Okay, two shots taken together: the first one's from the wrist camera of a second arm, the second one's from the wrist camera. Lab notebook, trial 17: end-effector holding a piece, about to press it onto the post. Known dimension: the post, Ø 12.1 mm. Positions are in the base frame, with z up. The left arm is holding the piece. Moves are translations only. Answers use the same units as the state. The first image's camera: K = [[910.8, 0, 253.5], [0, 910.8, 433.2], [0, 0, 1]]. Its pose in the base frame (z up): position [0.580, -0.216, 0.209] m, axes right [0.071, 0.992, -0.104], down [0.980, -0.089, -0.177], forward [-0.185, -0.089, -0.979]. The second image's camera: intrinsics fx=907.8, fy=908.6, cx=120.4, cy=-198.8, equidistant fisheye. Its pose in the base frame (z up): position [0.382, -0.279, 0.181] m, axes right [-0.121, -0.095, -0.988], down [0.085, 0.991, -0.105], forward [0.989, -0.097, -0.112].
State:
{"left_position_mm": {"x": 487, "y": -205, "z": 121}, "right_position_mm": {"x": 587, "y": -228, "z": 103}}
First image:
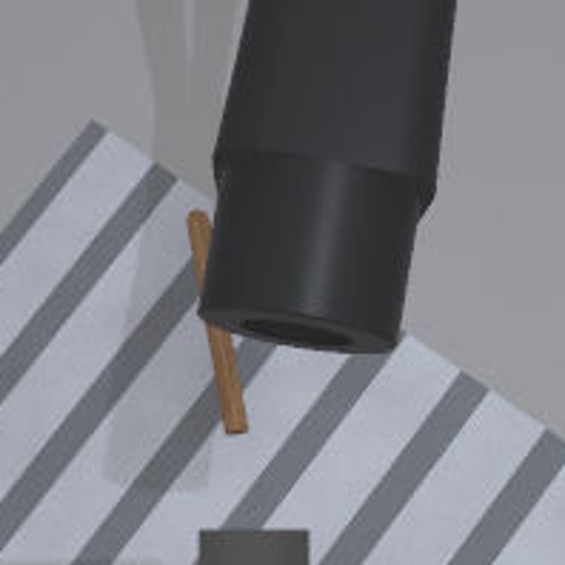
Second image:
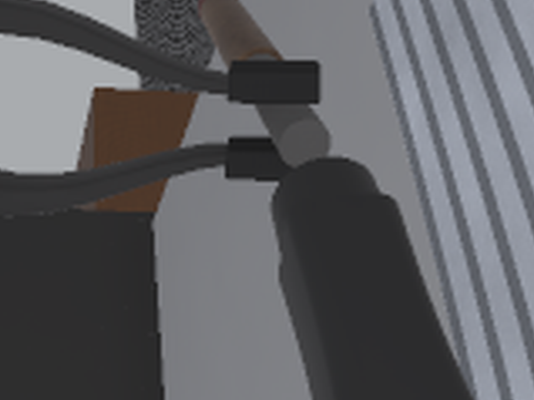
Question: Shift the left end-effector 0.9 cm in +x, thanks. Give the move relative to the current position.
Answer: {"x": 9, "y": 0, "z": 0}
